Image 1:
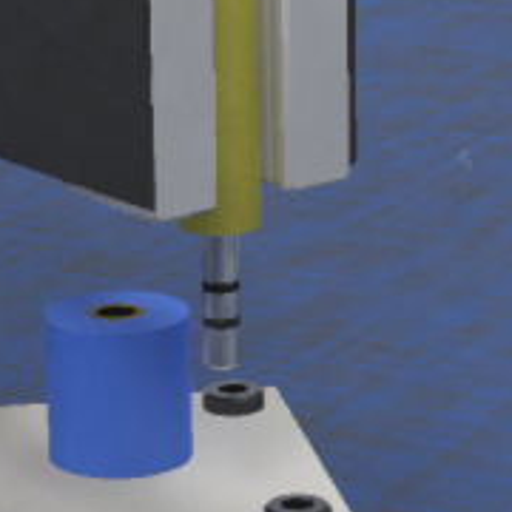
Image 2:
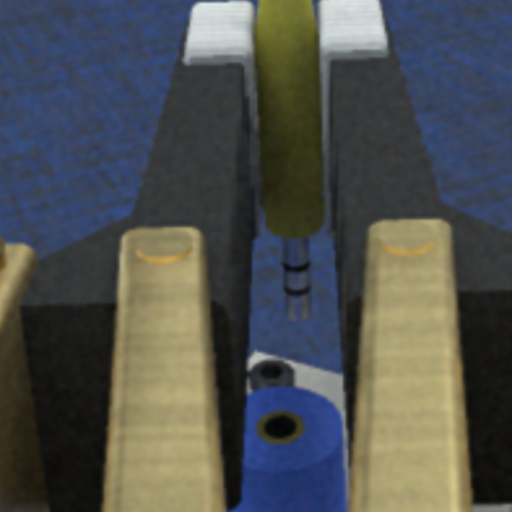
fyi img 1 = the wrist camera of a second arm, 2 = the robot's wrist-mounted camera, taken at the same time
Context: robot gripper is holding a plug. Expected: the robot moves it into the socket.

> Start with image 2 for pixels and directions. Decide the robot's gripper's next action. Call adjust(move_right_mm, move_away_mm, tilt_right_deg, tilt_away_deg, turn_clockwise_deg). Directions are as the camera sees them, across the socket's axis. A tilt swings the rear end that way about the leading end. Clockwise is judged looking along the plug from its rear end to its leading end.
adjust(-3.1, -20.8, -1, -1, 0)
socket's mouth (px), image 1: (116, 312)
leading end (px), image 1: (222, 365)
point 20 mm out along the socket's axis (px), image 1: (110, 116)
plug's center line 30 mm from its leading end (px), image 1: (215, 56)
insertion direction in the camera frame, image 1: [0.05, 0.96, 0.29]
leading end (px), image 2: (298, 315)
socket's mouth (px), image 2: (280, 427)
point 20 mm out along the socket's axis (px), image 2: (270, 282)
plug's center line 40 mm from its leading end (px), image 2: (286, 29)
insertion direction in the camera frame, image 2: [0.06, 0.90, 0.43]
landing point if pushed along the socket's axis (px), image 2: (298, 316)
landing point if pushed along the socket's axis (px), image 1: (222, 367)
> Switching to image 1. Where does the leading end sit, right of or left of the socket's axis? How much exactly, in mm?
right, 10.1 mm
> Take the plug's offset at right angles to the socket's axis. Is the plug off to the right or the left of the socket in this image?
The right
